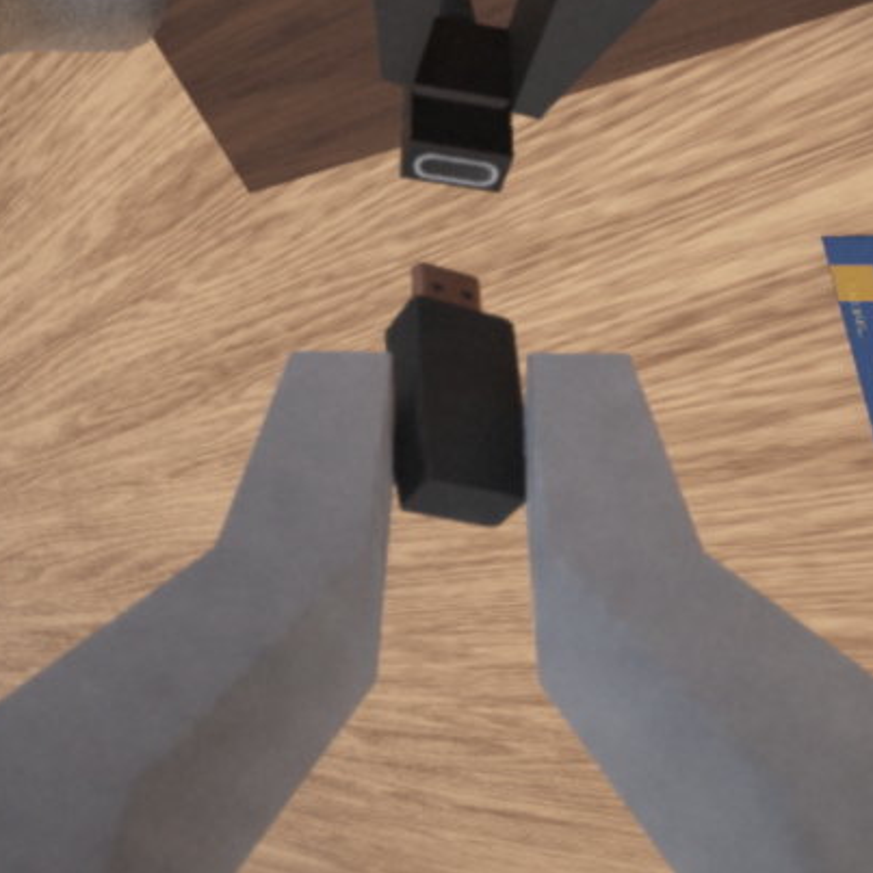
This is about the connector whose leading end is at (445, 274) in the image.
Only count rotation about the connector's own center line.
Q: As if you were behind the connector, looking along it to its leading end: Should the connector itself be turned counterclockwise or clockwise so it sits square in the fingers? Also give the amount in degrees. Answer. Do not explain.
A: 28 deg counterclockwise
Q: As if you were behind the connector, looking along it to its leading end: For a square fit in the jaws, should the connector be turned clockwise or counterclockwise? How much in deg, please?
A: 28 deg counterclockwise
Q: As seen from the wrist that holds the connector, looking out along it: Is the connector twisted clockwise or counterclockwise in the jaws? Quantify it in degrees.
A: 28 deg clockwise
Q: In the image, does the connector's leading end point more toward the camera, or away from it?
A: away
